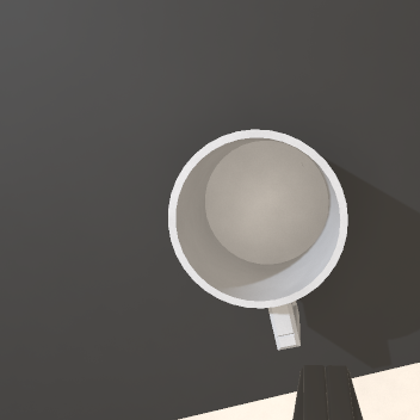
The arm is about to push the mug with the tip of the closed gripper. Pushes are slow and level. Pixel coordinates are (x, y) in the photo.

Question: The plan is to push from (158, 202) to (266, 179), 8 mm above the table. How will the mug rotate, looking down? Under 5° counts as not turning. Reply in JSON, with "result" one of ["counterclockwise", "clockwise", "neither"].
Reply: {"result": "clockwise"}
